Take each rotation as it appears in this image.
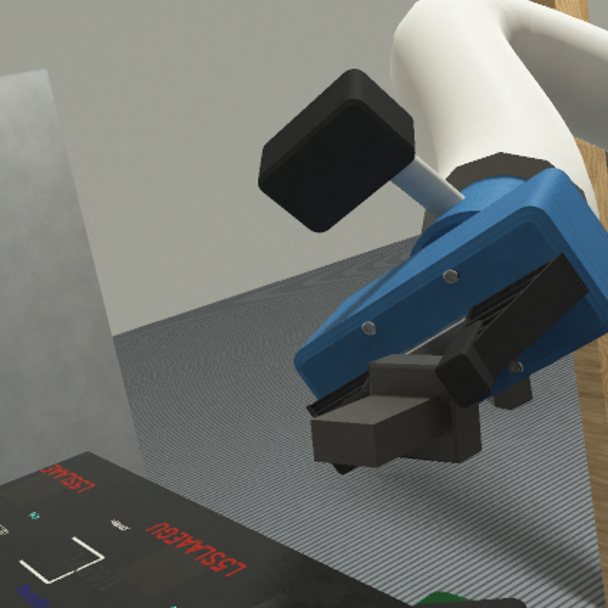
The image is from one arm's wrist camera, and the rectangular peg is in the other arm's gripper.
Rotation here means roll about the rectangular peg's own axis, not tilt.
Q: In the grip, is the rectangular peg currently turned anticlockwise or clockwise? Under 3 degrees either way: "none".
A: clockwise
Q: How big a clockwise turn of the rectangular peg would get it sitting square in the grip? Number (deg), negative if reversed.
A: -28
